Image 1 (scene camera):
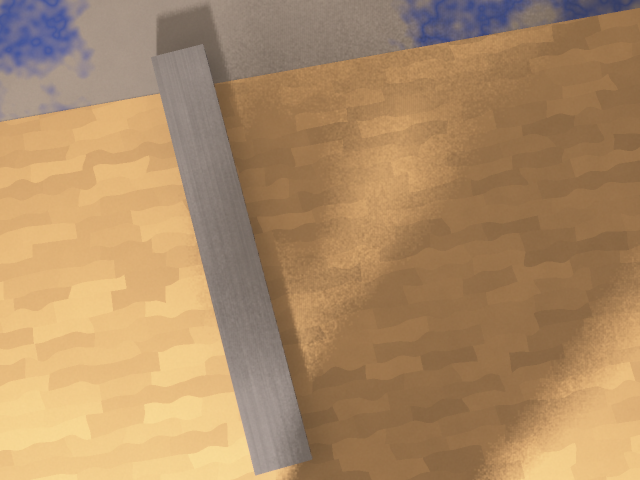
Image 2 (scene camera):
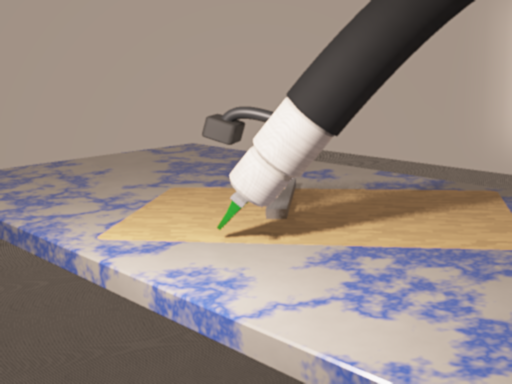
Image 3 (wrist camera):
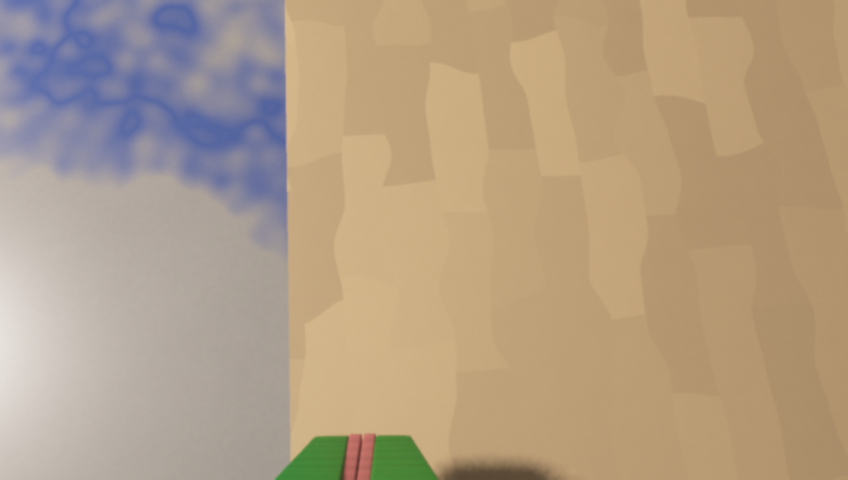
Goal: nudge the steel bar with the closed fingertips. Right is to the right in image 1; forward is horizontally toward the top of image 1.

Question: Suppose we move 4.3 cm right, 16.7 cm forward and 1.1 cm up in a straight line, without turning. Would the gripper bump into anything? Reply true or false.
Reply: false
